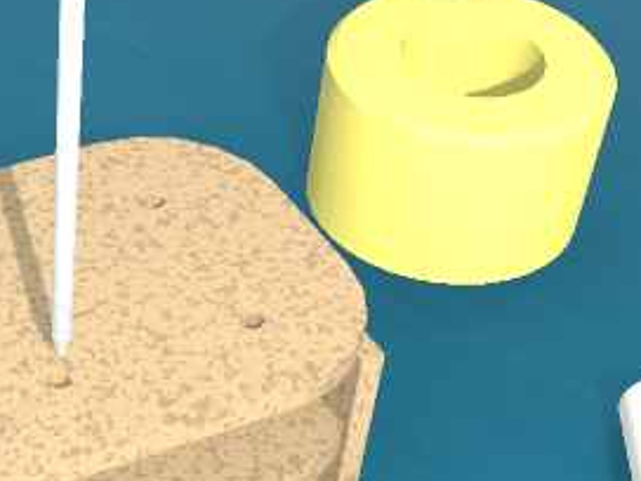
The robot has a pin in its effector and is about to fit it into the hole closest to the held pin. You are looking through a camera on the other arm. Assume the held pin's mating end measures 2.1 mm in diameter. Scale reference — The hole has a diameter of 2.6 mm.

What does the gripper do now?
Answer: It's lined up and straight, so guide it straight in.
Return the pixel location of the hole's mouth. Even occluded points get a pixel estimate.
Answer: (58, 379)
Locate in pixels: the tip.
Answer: (60, 356)
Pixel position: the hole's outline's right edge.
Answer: (70, 380)
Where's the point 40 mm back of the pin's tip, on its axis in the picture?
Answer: (71, 11)
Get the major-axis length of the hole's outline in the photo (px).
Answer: 24 px
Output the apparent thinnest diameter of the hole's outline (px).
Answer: 16 px
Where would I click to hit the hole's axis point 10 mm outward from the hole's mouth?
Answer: (60, 307)
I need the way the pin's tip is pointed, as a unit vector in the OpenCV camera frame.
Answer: [-0.04, 0.65, 0.76]
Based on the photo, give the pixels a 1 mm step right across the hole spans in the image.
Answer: 9.4
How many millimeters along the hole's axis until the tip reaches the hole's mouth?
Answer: 3 mm
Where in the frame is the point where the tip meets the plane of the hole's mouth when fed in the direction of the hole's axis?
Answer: (59, 380)
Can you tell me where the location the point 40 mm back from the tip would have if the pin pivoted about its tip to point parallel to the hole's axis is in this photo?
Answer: (68, 10)
